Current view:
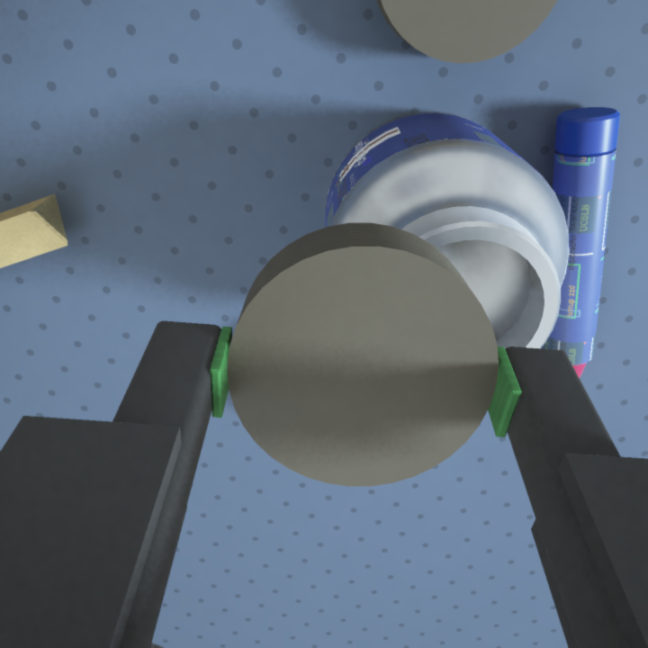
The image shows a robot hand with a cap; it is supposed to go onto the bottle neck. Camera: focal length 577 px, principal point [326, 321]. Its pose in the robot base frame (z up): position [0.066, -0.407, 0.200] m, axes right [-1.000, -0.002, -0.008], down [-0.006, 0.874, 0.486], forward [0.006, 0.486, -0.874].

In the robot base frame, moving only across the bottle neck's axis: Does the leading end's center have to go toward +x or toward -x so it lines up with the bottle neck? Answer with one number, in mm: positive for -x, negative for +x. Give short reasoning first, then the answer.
Move to the right ≈ 25.6 mm, along [-0.96, -0.28, 0.00]
Move further from the camera ≈ 7.8 mm, along [-0.28, 0.96, 0.00]
x: 25.6 × -0.96 + 7.8 × -0.28 = -26.8 mm
Answer: 26.8

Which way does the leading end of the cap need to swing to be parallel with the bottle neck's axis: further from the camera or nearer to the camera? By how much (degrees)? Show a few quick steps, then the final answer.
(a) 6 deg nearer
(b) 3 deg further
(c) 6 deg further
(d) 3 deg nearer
If it were straight, the cap would be seen about 31° from end-on
It's seen about 25° from end-on
Its rear end leans 31 - 25 = 6° nearer to the camera, so its leading end points further from the camera
Answer: a

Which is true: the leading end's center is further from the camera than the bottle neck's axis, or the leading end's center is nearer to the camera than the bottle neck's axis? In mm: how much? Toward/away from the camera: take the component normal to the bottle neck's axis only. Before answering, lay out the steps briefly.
Leading end at [357, 338], bottle neck at [465, 313]
Gap along the axis ≈ 12.7 mm
Pushed straight on, it lands at [355, 311]
Its miss has a component of 28.0 px nearer to the camera
Scale that way ≈ 3.57 px/mm
Offset = 28.0 / 3.57 = 7.8 mm
Answer: 7.8 mm nearer

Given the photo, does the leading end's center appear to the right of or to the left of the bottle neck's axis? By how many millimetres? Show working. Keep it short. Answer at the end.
Leading end at [357, 338], bottle neck at [465, 313]
Gap along the axis ≈ 12.7 mm
Pushed straight on, it lands at [355, 311]
Its miss has a component of 105.9 px to the left
Scale that way ≈ 4.13 px/mm
Offset = 105.9 / 4.13 = 25.6 mm
Answer: 25.6 mm left

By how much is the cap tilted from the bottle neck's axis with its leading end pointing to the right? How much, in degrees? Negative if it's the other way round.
-2

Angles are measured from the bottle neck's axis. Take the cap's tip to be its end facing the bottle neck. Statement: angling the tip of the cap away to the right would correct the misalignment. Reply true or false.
true

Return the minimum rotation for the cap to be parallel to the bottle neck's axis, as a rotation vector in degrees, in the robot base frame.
[-6, 1, 0]

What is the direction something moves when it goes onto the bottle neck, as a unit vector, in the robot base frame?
[0.00, 0.00, -1.00]

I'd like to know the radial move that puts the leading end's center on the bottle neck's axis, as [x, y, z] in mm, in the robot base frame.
[-26.8, 0.3, 0.0]

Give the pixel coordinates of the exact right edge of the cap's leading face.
[473, 307]

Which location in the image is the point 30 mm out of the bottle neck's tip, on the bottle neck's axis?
[495, 384]

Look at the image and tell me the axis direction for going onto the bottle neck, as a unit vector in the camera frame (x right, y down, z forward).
[0.01, -0.49, 0.87]

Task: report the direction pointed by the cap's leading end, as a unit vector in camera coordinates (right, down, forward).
[0.00, -0.39, 0.92]

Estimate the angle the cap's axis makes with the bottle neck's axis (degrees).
6
